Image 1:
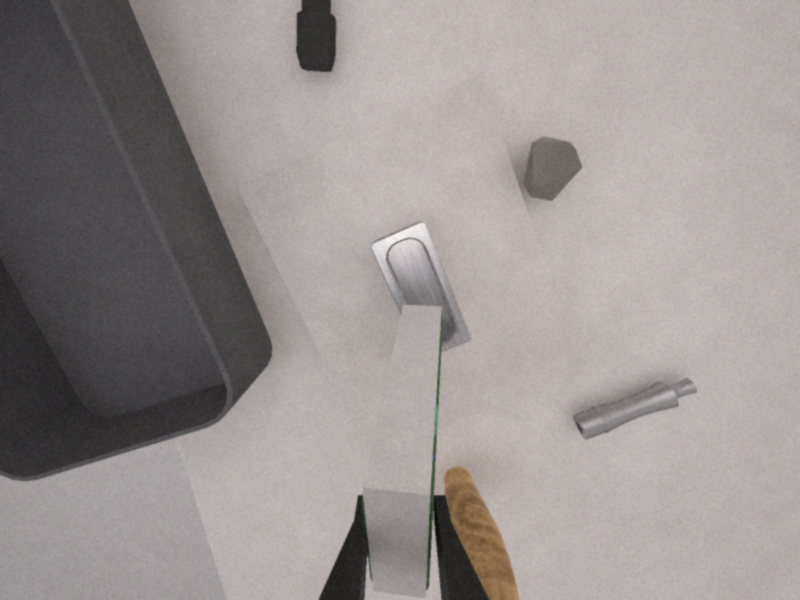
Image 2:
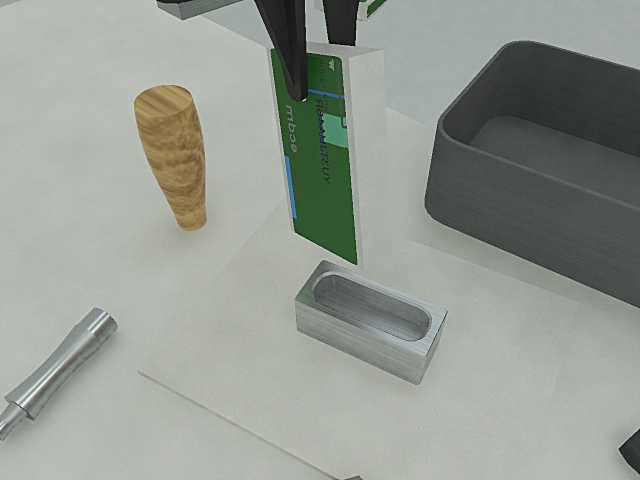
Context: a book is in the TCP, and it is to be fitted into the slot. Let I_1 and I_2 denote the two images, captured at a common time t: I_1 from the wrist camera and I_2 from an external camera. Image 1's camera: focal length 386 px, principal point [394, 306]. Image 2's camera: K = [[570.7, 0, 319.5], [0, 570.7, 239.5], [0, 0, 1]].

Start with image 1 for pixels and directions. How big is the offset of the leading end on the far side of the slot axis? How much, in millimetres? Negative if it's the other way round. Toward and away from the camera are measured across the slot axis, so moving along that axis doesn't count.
25.8
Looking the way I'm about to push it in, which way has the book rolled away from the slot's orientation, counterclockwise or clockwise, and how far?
Clockwise, 23°.
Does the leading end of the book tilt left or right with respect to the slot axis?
right
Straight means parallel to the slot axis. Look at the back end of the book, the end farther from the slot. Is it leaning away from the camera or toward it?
Away
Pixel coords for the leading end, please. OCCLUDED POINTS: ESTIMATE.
[421, 356]
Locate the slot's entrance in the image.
[422, 293]
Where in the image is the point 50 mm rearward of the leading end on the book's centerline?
[411, 438]
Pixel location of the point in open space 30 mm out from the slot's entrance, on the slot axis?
[427, 306]
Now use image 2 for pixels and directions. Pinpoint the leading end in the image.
[338, 241]
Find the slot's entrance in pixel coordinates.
[370, 304]
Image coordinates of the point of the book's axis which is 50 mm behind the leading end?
[328, 143]
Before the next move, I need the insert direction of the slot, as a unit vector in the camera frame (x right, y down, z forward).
[0.01, 0.68, 0.73]
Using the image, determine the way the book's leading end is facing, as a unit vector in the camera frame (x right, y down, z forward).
[0.10, 0.88, 0.46]
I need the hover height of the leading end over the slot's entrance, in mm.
21.0 mm
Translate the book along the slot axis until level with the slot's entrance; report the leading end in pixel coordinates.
[337, 269]
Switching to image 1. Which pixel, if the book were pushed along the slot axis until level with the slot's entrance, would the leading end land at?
[418, 342]
